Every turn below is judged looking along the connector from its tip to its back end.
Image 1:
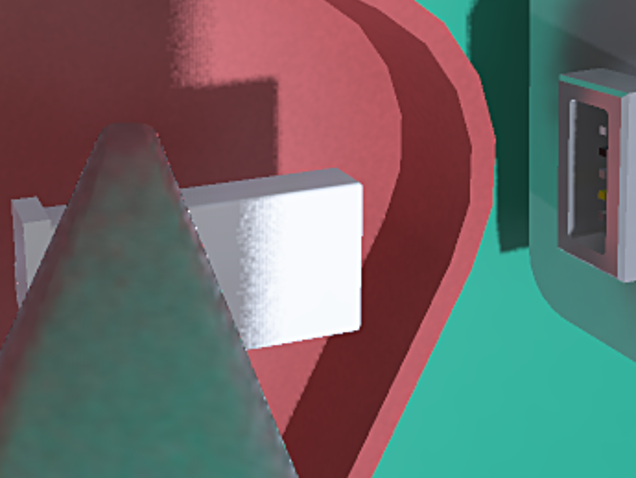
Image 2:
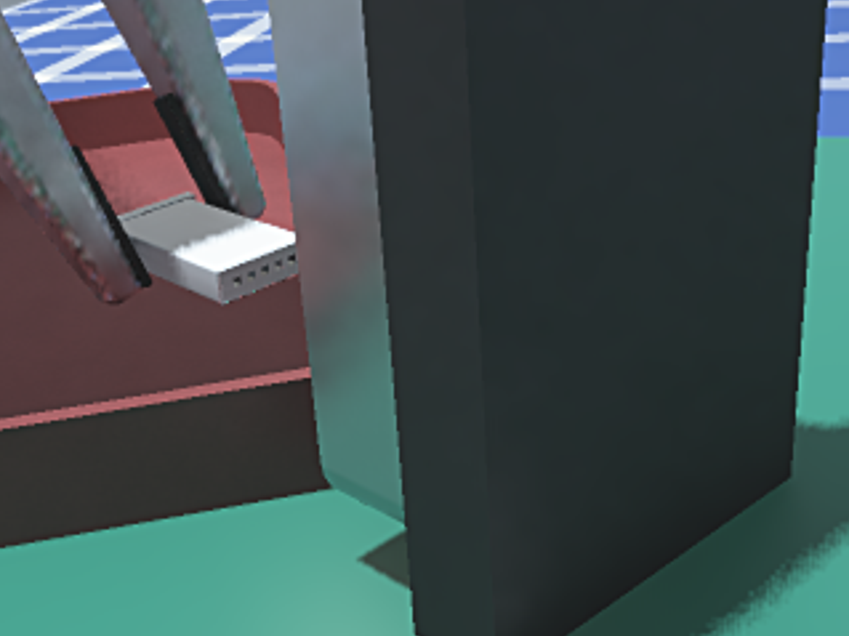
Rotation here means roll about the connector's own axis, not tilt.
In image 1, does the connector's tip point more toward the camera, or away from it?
away
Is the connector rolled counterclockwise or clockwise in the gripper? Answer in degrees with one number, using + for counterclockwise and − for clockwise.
-11
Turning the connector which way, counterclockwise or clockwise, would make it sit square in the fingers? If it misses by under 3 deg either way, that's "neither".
counterclockwise
